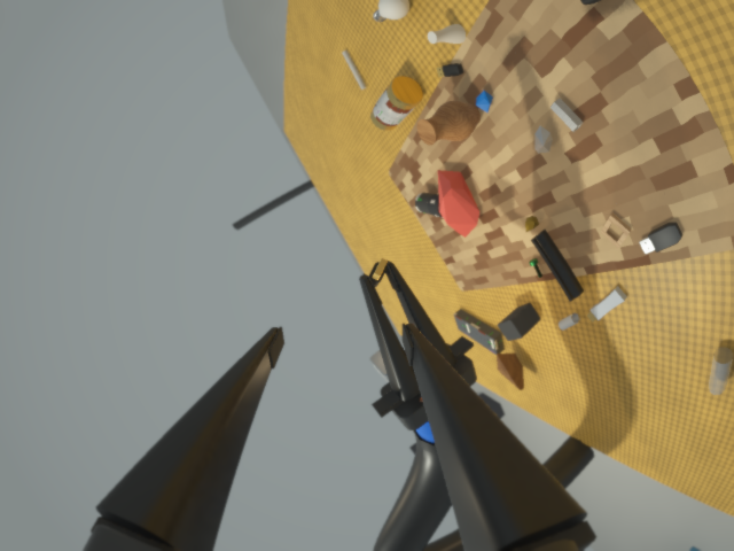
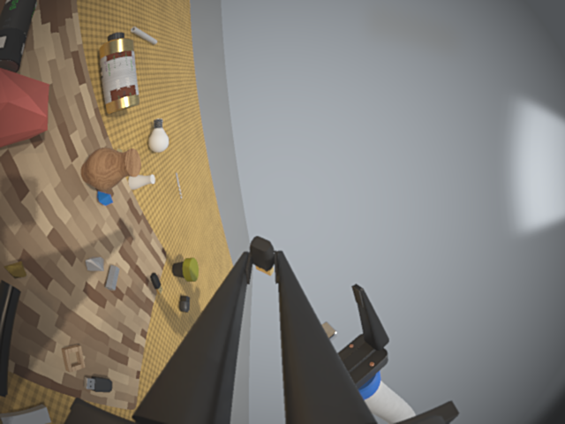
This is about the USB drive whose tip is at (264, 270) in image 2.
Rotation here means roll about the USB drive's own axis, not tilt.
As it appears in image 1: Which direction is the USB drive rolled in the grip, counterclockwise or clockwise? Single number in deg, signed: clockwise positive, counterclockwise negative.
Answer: -29.5
